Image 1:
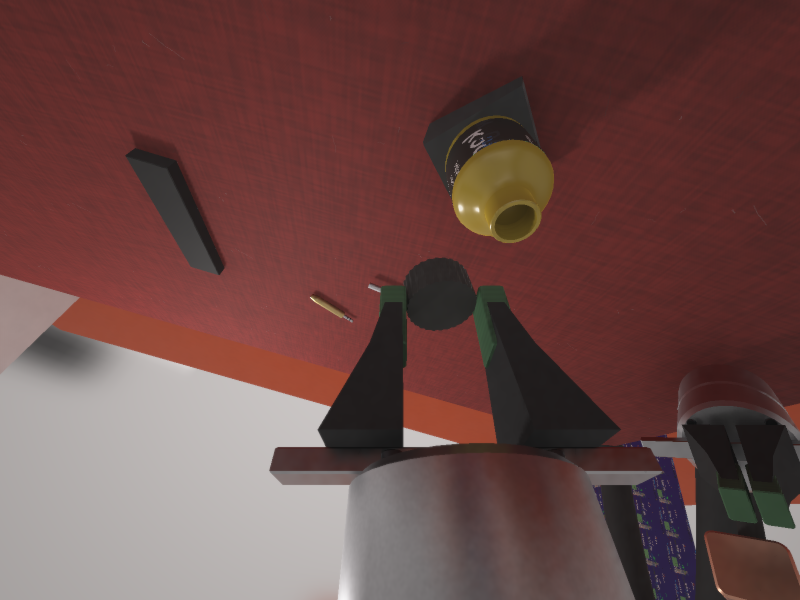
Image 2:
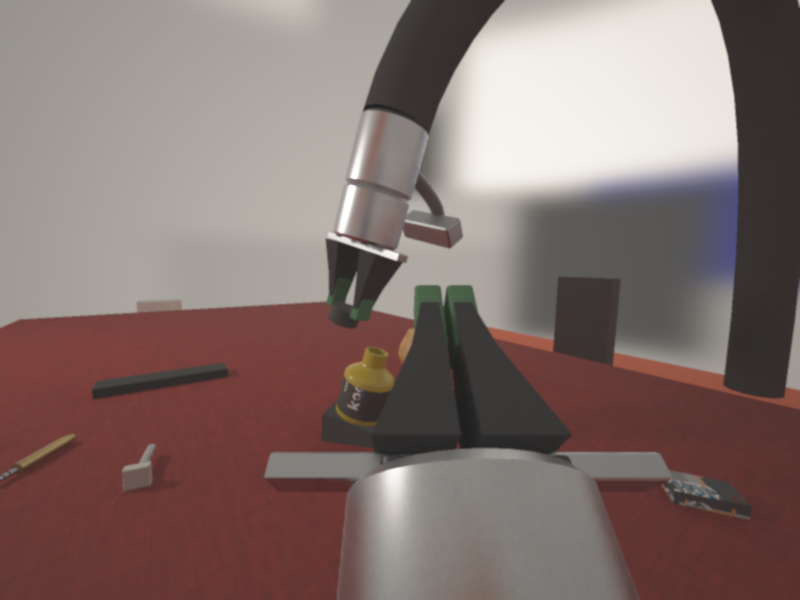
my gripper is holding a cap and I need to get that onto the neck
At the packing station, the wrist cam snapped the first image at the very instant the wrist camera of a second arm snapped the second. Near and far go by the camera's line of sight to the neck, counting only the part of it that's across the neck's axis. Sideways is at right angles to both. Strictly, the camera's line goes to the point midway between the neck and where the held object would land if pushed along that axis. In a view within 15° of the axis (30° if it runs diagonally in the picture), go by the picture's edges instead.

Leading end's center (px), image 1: x=435, y=284
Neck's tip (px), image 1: x=515, y=223
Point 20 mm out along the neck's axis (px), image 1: x=530, y=254
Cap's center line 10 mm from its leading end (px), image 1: x=440, y=301
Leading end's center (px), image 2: x=342, y=321
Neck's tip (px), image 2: x=377, y=351
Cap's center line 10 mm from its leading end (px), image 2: x=346, y=311
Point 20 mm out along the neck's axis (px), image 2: x=383, y=329
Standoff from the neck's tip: 14.9 mm
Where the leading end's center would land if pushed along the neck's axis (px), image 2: x=338, y=337
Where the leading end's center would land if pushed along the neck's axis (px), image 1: x=432, y=260
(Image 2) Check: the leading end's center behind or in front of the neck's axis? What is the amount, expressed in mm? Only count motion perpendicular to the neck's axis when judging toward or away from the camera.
9.5 mm behind
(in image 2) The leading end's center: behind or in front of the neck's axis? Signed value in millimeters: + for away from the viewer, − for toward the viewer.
9.5
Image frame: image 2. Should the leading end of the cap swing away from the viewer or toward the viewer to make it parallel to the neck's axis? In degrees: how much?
2° toward
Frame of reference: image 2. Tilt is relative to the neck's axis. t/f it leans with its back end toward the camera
true
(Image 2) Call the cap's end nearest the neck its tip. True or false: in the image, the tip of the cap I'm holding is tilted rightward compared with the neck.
False
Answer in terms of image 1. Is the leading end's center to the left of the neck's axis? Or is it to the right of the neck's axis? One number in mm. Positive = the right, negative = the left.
-35.9
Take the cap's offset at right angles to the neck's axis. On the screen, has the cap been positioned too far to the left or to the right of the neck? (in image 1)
It has been positioned too far to the left.
